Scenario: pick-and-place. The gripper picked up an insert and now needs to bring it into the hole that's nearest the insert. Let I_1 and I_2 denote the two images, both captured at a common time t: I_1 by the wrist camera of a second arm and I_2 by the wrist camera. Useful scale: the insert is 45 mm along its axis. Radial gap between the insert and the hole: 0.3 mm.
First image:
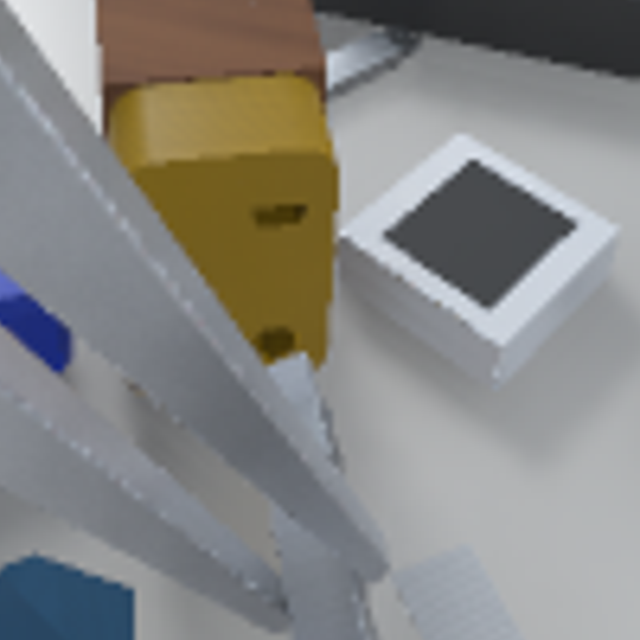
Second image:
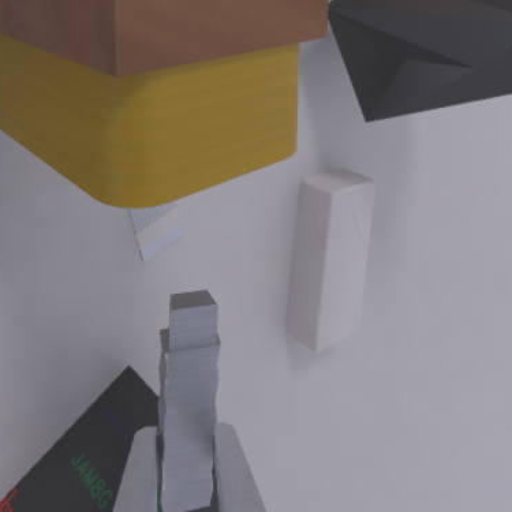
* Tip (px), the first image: (284, 367)
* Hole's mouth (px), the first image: (278, 215)
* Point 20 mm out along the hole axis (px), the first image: (298, 311)
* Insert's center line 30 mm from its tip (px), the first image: (320, 564)
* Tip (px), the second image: (191, 299)
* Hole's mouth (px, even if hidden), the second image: (209, 136)
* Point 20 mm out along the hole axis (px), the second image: (209, 244)
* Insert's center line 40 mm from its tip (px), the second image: (184, 478)
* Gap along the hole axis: 29.5 mm
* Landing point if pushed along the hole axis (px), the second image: (190, 140)
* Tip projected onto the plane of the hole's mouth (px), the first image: (257, 221)

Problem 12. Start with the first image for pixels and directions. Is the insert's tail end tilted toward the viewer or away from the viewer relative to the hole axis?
Away

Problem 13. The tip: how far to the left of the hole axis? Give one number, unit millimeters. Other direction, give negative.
+3.6

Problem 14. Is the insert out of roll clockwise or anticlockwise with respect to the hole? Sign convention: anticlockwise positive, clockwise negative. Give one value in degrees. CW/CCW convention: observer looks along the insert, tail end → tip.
+25

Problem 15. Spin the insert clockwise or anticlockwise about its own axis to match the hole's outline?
Clockwise

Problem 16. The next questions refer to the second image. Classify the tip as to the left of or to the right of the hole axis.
Left

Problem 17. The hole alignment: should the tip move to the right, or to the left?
Right

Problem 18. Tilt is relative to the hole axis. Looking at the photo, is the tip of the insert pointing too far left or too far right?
It's pointing too far right.

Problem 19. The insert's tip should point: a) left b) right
a
